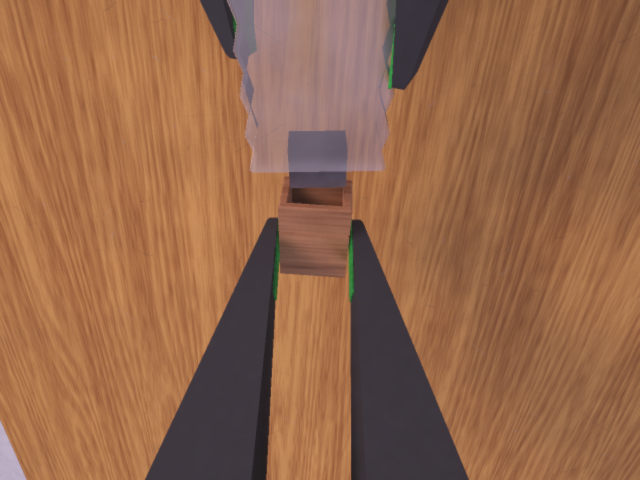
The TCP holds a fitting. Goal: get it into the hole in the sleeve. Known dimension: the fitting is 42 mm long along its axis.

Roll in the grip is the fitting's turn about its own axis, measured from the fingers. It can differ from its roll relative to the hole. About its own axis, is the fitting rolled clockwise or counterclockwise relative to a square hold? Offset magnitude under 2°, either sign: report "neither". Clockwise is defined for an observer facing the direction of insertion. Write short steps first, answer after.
Across its tip, its midline runs from (291, 178) to (343, 177)
Square in the fingers, that would run from (294, 171) to (341, 184)
So it's rolled about 26° counterclockwise
=> Counterclockwise
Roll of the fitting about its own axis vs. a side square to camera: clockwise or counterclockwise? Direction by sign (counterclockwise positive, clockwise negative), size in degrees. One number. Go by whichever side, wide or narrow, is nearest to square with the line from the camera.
1
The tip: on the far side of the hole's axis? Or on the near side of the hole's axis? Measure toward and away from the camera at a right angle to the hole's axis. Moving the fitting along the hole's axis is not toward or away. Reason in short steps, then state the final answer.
Tip at (317, 177), hole at (316, 192)
Gap along the axis ≈ 7.1 mm
Pushed straight in, it lands at (316, 202)
Its miss has a component of 9.7 px to the near side
Scale that way ≈ 2.55 px/mm
Offset = 9.7 / 2.55 = 3.8 mm
=> Near side
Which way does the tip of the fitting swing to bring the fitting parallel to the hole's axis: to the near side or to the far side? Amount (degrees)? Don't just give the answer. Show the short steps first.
If it were straight, the fitting would be seen about 55° from end-on
It's seen about 55° from end-on
Its back end leans 55 - 55 = 0°
=> 0°
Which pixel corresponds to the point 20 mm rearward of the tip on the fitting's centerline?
(316, 93)
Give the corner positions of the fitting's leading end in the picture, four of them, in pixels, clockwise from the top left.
(292, 168), (342, 168), (344, 187), (291, 187)
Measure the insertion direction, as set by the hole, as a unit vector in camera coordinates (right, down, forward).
[-0.04, 0.73, 0.69]
